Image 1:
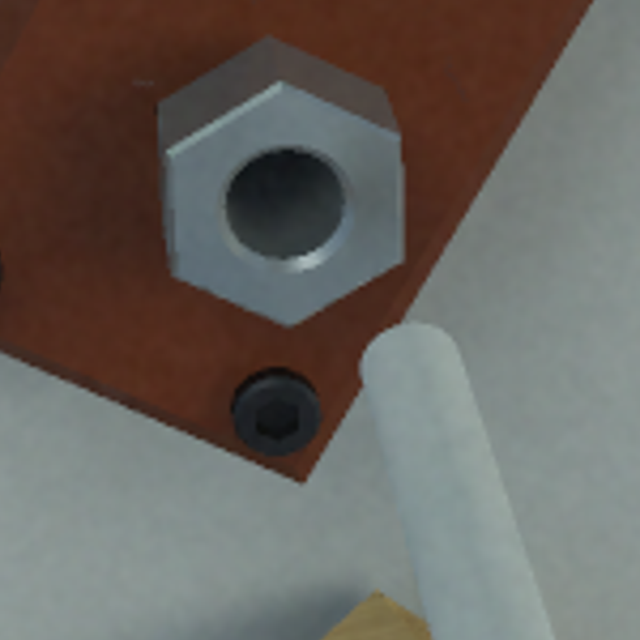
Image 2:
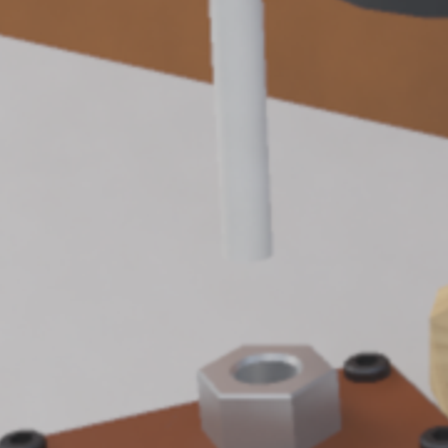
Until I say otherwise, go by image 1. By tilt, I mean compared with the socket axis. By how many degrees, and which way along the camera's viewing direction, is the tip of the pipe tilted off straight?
4.5° toward the camera

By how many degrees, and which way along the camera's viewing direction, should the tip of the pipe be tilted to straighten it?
4.5° away from the camera

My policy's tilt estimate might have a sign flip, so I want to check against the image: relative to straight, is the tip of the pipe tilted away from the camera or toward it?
The tip is tilted toward the camera.

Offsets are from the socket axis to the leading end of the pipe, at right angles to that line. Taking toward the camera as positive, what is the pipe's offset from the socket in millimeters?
-6.7 mm

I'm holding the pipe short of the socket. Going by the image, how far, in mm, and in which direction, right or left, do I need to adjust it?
4.9 mm, left
